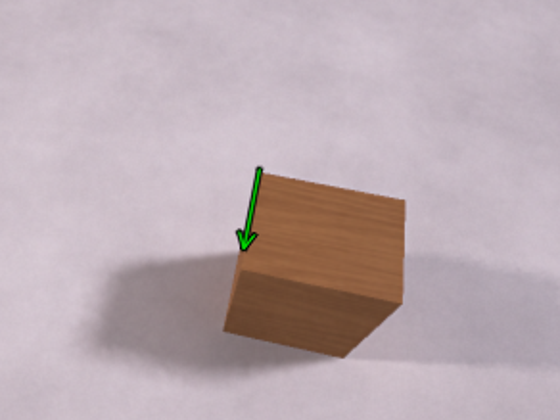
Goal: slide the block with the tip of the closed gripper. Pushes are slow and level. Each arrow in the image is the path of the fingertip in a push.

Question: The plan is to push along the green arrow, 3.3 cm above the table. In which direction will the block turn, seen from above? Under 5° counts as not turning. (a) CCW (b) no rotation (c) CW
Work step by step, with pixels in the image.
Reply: The push goes from (259, 169) to (243, 248).
In the image, it goes mostly down.
The center of mass is at (304, 272). Projected to the push's height, it's at (308, 265).
The push's line passes left of the center of mass.
Pushing down, left of the center of mass, turns it counterclockwise.
Answer: a
